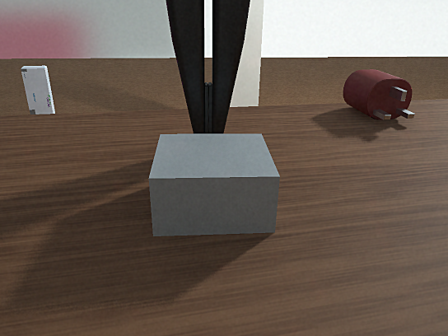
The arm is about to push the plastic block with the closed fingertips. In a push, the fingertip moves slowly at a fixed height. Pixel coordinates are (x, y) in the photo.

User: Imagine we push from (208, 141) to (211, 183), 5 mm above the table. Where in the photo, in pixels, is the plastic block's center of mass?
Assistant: (213, 179)

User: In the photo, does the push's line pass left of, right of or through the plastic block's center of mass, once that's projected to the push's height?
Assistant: Through it

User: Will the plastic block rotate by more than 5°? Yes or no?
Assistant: No
